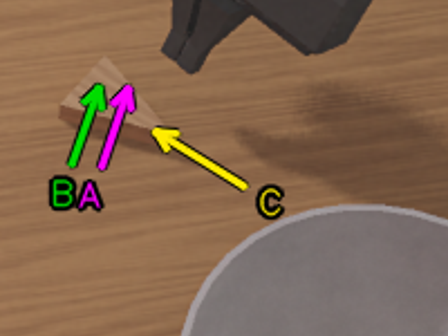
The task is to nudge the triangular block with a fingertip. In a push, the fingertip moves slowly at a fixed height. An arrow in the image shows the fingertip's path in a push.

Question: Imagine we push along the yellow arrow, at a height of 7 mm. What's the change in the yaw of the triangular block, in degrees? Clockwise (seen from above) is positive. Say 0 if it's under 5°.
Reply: 0
